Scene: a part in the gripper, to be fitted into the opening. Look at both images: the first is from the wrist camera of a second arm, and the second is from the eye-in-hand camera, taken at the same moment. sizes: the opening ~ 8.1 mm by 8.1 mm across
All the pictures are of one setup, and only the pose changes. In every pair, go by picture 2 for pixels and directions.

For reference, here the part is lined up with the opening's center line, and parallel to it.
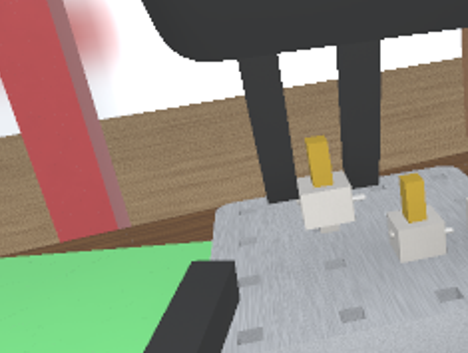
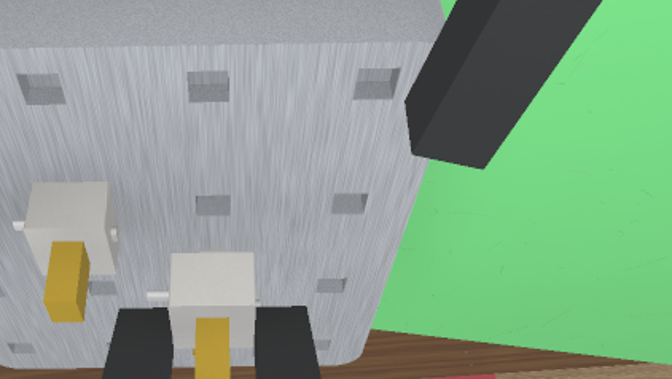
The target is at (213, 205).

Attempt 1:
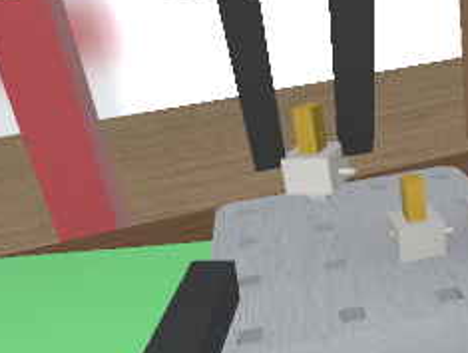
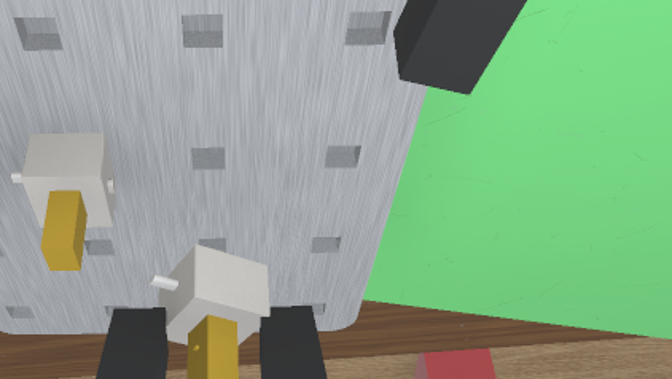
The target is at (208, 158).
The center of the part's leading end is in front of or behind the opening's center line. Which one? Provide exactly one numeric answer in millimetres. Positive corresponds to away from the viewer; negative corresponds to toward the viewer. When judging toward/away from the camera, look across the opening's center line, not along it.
5
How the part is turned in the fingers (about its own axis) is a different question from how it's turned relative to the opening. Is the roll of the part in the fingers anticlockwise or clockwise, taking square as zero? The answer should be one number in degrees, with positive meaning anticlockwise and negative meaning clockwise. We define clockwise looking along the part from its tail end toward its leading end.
-29.0
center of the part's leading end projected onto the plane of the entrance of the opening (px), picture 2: (212, 171)
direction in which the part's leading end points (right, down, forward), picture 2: [-0.01, -0.83, 0.55]

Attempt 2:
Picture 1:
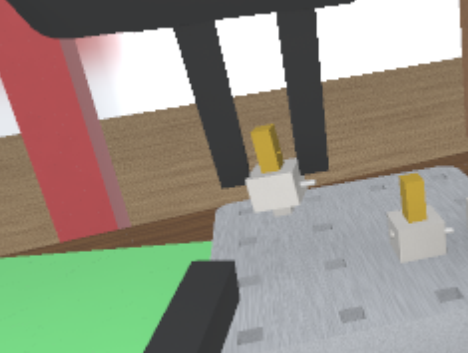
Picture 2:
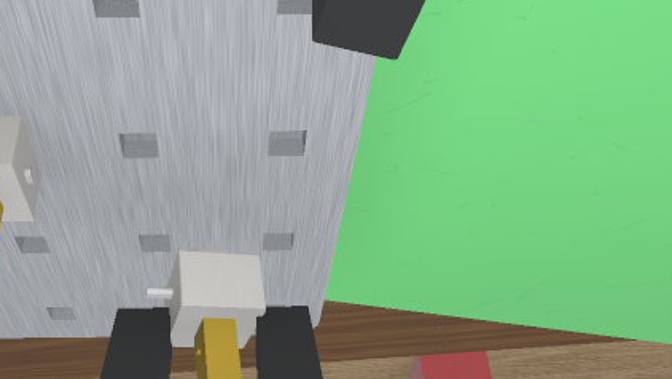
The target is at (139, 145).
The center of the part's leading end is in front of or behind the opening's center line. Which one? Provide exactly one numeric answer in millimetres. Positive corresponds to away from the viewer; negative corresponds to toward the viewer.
17
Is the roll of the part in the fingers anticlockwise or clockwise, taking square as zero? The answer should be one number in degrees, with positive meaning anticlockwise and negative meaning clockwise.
-14.4
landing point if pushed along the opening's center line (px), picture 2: (208, 196)
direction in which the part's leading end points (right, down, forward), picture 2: [-0.08, -0.85, 0.52]
